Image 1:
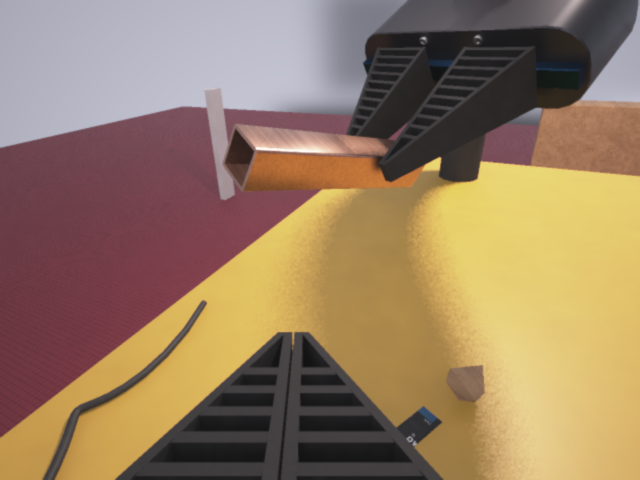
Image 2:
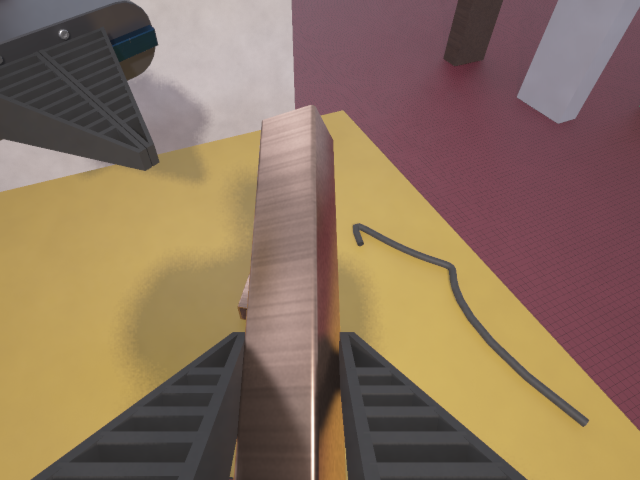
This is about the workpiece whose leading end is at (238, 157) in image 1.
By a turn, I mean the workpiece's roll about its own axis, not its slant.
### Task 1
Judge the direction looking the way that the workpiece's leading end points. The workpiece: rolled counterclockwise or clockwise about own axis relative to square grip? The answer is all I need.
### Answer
Counterclockwise
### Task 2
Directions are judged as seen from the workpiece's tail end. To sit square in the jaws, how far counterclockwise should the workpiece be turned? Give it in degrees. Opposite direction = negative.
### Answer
-22
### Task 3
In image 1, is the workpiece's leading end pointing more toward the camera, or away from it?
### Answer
Toward
